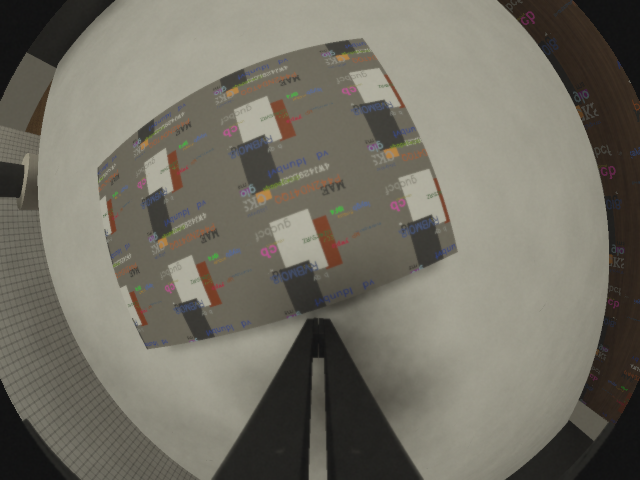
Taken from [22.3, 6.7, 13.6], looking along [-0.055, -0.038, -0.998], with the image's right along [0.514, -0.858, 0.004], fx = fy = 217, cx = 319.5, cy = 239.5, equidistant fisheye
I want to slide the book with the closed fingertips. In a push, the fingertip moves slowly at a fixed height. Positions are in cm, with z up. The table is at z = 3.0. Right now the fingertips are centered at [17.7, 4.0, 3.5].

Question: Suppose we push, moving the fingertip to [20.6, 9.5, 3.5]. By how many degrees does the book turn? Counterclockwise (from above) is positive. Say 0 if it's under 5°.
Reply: 0

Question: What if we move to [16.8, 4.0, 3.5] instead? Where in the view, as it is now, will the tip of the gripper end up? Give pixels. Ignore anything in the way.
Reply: [310, 342]

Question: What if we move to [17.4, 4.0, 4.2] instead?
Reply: [314, 341]

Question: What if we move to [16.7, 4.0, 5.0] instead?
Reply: [306, 360]

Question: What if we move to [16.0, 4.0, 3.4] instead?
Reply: [302, 351]

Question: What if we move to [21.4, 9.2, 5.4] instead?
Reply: [254, 212]

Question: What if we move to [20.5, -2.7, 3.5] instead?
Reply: [440, 335]
